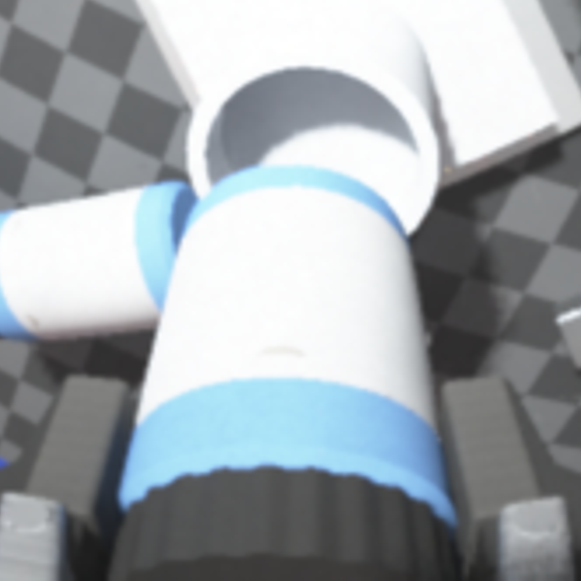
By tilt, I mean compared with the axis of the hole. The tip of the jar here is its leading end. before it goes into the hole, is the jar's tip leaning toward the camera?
yes
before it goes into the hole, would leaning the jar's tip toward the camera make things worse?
yes
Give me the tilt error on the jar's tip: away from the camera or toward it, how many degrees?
Toward the camera, 6°
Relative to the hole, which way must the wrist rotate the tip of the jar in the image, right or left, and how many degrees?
Right, 8 degrees
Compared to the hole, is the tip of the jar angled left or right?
Left.
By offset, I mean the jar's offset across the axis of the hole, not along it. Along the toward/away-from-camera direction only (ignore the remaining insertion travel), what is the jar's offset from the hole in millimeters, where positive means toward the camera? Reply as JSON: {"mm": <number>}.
{"mm": -11.7}
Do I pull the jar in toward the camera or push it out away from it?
Pull it in toward the camera, 11.7 mm.
